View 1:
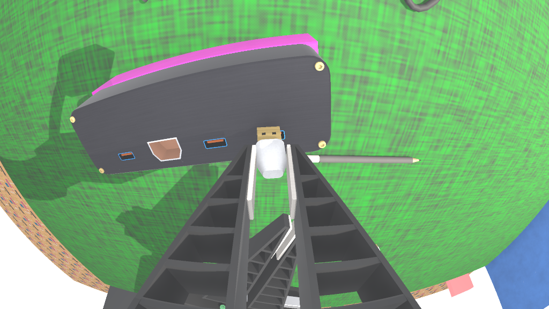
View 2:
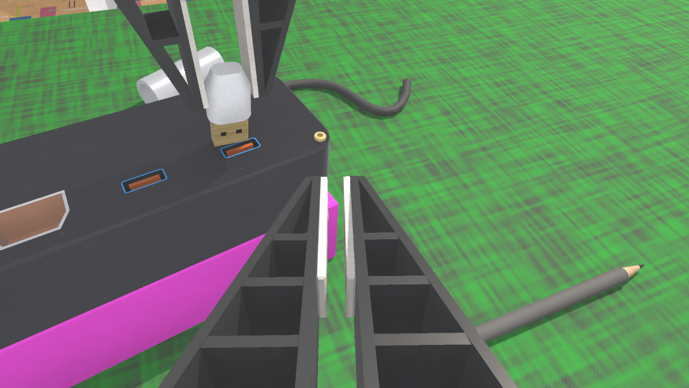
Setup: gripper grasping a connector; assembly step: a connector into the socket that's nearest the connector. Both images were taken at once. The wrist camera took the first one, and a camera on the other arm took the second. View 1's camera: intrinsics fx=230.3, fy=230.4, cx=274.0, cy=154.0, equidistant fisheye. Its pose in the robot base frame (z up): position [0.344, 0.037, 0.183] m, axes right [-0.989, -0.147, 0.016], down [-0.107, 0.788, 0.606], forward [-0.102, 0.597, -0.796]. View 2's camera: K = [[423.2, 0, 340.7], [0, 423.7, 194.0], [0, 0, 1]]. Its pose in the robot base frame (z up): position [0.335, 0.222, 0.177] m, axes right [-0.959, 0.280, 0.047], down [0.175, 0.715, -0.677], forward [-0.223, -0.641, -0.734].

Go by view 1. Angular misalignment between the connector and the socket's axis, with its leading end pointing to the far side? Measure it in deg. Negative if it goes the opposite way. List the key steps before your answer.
If it were straight, the connector would be seen about 31° from end-on
It's seen about 40° from end-on
Its rear end leans 40 - 31 = 9° to the far side, so its leading end points to the near side
So: -9

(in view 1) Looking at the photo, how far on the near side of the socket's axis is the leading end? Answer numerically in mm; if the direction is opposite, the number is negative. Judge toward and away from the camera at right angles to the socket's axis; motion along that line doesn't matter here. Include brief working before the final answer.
View 1: leading end at (268, 129), socket at (272, 136)
View 2: leading end at (230, 139), socket at (240, 147)
Let g be the gap along the axis, d the offset away from view 1's camera, and s the offset to the right in view 1
s ≈ -2.4 mm
In view 1 it looks -3.4 mm out along the axis: 0.54 g + 0.84 d + 0.01 s = -3.4
In view 2 it looks 3.3 mm out along the axis: 0.76 g - 0.64 d + 0.1 s = 3.3
Solving: g = 0.8 mm, d = -4.6 mm
So: +4.6

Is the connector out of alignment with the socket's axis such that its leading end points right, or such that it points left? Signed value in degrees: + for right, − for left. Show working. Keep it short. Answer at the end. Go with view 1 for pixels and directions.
Leading end at (268, 129)
30 mm back along its center line: (272, 173)
If it were straight, that would be at (267, 166)
The difference has a component of 5.1 px right
At about 2.3 px/mm, that's 5.1 / 2.3 = 2.2 mm
Its rear end leans asin(2.2 / 30) = 4° that way, so its leading end points left
So: -4

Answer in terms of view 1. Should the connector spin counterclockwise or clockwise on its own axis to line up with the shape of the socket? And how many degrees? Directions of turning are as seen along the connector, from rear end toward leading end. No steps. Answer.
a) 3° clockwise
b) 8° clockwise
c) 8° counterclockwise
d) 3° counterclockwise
c

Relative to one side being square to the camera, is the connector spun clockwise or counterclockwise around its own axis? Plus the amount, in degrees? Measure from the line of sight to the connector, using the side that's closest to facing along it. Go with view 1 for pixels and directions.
Clockwise, 4°
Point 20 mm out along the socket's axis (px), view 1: (273, 158)
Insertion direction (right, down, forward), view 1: [-0.02, -0.61, 0.80]
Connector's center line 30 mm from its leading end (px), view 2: (226, 70)
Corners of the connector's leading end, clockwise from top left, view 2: (211, 138), (244, 132), (248, 140), (214, 147)
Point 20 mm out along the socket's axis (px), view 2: (232, 99)
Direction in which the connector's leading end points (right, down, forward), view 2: [-0.17, 0.59, 0.79]
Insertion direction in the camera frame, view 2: [-0.05, 0.68, 0.73]
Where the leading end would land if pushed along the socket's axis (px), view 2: (230, 141)
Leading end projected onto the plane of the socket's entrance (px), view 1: (268, 129)

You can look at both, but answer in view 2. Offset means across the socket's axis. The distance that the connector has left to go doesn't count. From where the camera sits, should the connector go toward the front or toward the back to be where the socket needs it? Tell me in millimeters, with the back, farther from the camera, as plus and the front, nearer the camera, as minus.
-4.2 mm

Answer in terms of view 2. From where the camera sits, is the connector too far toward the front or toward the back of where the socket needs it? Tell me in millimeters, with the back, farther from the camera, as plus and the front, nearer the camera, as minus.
+4.2 mm
